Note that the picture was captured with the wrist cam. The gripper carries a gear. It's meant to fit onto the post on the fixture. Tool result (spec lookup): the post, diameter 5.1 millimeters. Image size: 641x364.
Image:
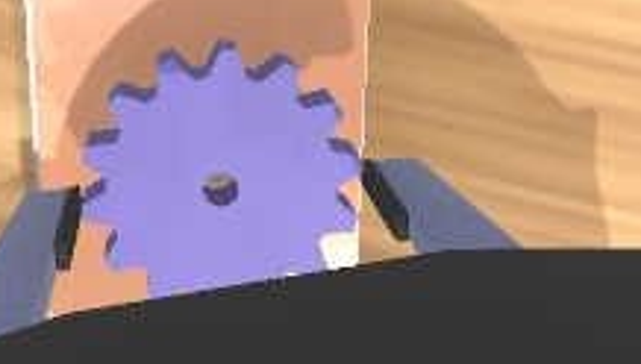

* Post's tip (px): (213, 169)
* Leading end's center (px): (217, 172)
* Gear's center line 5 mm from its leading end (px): (219, 181)
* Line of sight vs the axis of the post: 18°
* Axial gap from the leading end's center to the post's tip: 1.5 mm
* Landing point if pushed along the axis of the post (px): (217, 169)
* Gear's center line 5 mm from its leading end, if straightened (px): (219, 181)
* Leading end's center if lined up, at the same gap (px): (213, 172)
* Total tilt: 0°
